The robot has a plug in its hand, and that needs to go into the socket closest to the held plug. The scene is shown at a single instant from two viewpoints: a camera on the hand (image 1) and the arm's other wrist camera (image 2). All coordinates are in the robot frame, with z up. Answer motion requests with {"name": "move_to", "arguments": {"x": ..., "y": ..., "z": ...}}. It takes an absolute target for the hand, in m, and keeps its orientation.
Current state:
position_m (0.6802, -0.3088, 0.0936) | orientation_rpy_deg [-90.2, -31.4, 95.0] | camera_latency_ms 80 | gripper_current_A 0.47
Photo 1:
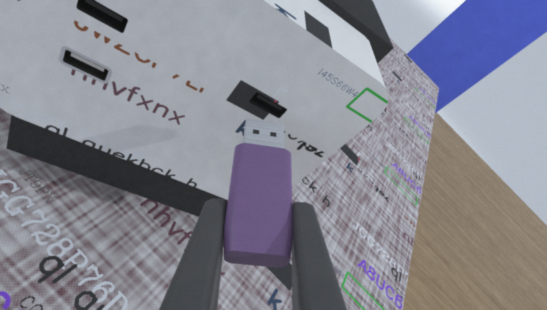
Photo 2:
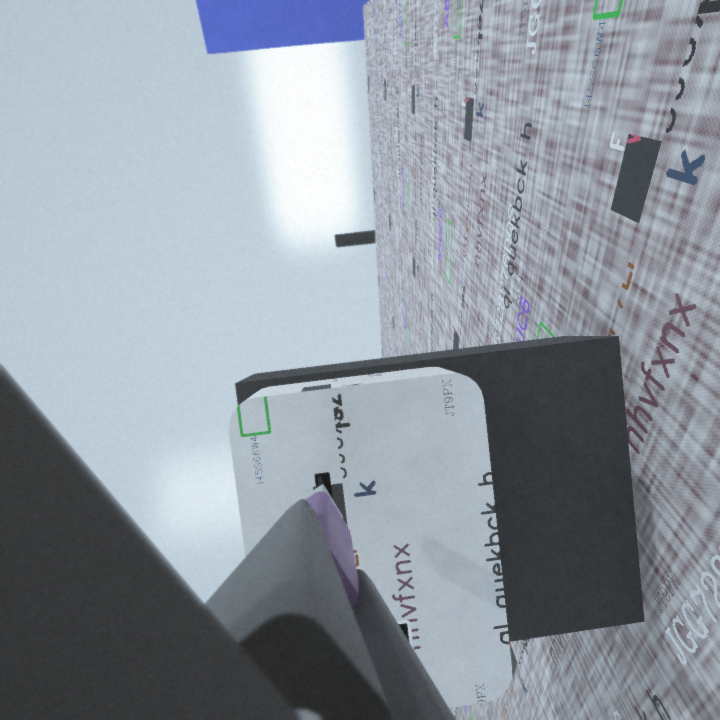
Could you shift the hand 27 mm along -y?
{"name": "move_to", "arguments": {"x": 0.6802, "y": -0.3358, "z": 0.0936}}
